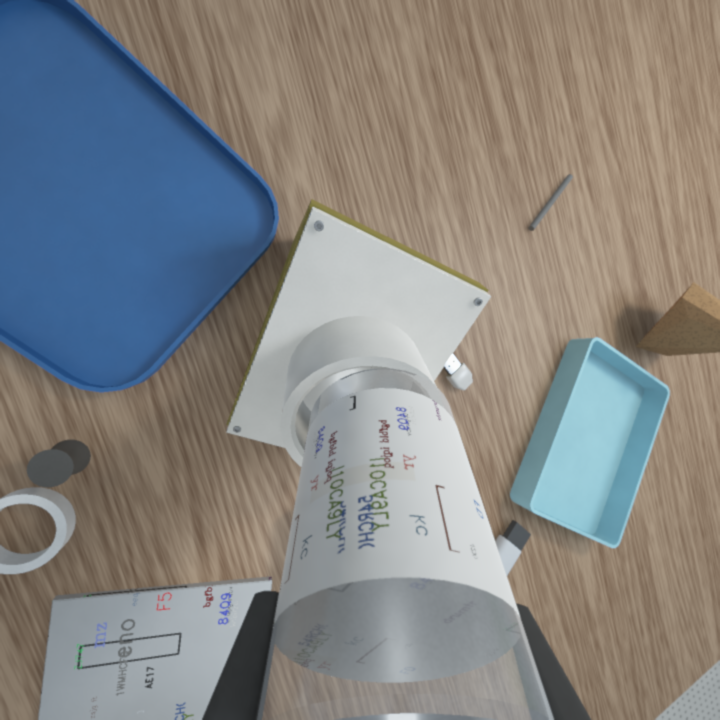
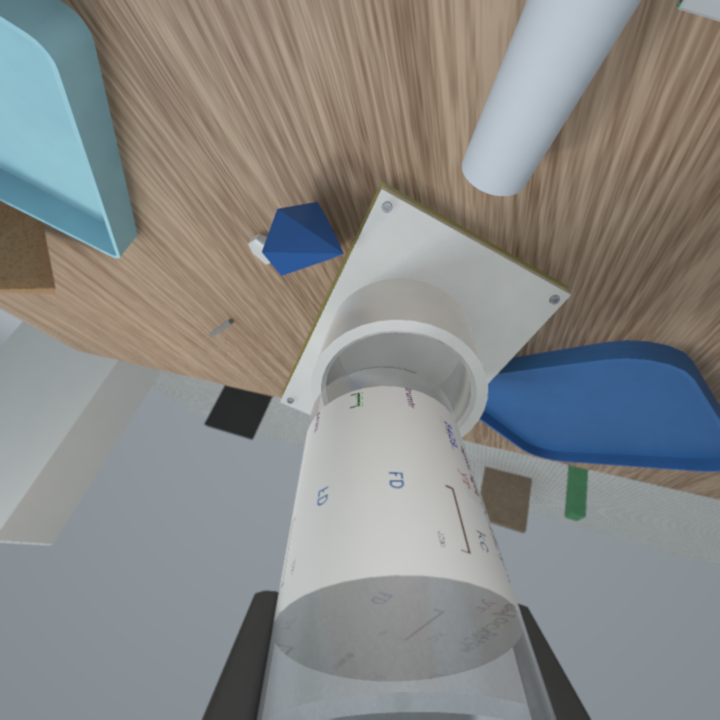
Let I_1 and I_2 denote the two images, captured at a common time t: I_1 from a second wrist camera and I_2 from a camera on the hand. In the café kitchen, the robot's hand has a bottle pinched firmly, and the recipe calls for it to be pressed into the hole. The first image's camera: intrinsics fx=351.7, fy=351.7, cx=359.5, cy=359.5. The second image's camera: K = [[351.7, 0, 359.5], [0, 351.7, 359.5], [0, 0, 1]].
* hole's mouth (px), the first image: [364, 427]
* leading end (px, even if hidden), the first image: [380, 423]
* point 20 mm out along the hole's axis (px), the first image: [369, 457]
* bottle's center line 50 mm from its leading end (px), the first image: [387, 524]
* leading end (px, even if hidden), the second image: [380, 422]
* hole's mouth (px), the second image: [396, 397]
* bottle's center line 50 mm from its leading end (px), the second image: [388, 523]
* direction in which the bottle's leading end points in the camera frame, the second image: [0.00, -0.54, 0.84]
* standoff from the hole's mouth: 8.0 mm
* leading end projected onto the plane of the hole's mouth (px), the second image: [381, 410]
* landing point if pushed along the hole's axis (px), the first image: [378, 412]

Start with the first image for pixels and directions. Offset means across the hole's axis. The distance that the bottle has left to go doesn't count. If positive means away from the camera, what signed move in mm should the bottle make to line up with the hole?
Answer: +7.5 mm

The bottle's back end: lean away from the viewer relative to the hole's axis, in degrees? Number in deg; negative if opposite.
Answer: 1
